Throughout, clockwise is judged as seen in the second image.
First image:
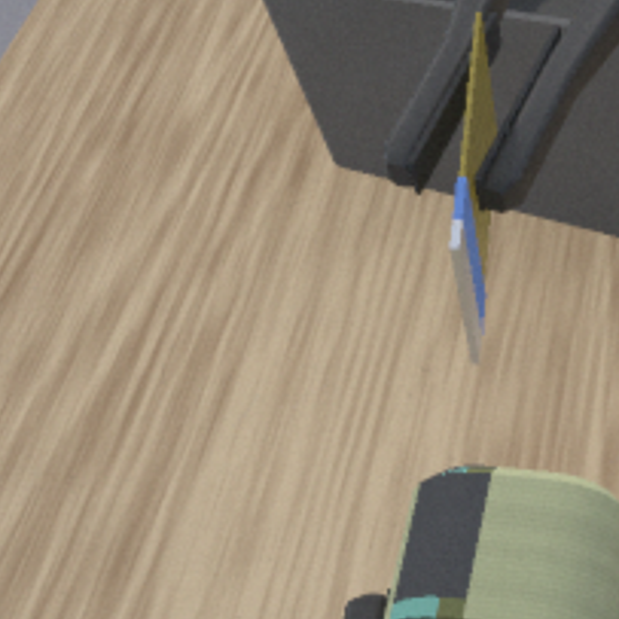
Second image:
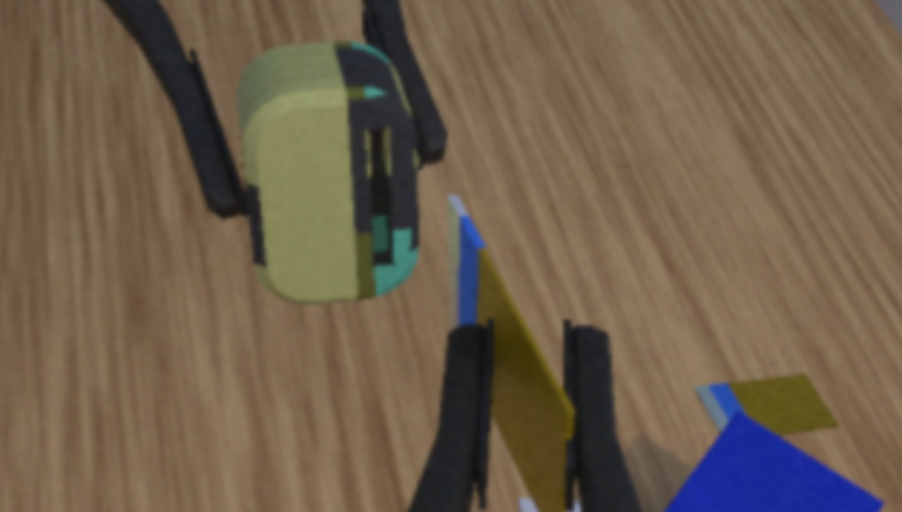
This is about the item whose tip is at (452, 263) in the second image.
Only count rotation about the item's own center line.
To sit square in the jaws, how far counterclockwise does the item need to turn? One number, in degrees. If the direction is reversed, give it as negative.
2
